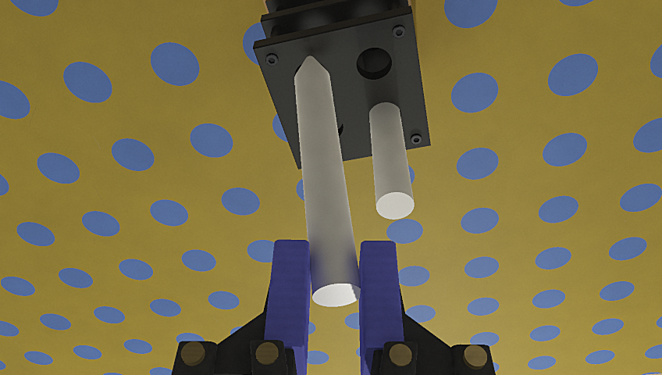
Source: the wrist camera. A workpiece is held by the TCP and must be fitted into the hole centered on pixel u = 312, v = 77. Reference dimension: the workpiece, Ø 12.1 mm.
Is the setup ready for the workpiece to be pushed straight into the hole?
Not yet. Tilt the workpiece's rear end 7 degrees to the left and 9 degrees toward the viewer, pivoting on its tip. Move the workpiece 1.3 mm to the right and 8.8 mm away from the viewer. Then slide it straight in.
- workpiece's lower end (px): [309, 59]
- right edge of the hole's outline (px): [329, 78]
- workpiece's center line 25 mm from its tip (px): [315, 107]
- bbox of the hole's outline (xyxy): [294, 61, 329, 92]
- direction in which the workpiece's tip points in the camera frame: [-0.10, -0.78, 0.62]
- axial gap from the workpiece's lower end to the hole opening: 3.3 mm
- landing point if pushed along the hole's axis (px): [310, 54]
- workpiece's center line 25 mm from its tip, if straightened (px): [306, 97]
